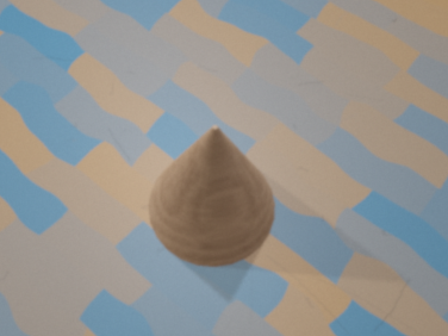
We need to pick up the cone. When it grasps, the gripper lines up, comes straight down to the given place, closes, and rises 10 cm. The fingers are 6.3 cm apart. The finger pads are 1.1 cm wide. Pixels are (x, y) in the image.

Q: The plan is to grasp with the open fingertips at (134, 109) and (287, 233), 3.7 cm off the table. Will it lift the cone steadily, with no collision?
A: Yes
